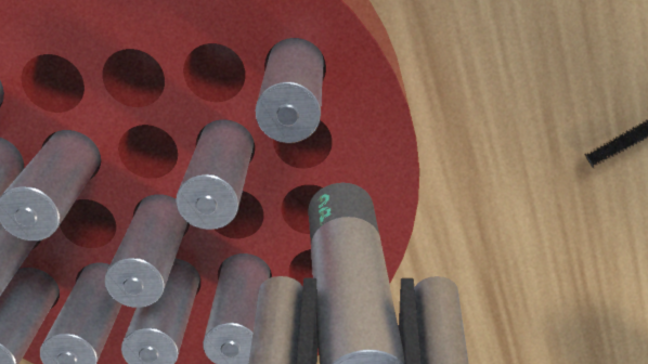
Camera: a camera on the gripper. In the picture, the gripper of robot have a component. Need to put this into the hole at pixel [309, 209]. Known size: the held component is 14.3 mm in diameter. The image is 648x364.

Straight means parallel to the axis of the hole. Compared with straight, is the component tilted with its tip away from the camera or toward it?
It's tilted with its tip toward the camera.

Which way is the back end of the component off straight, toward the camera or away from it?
Away from the camera, by 5.5°.

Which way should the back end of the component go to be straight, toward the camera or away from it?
Toward the camera, by 5.5°.

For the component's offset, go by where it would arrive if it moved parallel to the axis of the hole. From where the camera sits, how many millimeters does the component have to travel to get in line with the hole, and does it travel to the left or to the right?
7.7 mm, to the left

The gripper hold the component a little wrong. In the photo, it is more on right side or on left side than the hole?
Right side

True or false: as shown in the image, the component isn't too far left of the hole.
True

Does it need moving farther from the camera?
Yes.

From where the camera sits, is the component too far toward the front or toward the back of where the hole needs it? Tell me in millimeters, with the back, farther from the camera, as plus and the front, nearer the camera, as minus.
-23.5 mm

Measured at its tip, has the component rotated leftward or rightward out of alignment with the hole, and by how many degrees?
Leftward, 4.5°

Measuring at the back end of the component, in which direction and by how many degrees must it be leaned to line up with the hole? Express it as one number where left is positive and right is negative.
+4.5°

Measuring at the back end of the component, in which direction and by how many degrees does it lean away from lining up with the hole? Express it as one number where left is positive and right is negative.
-4.5°
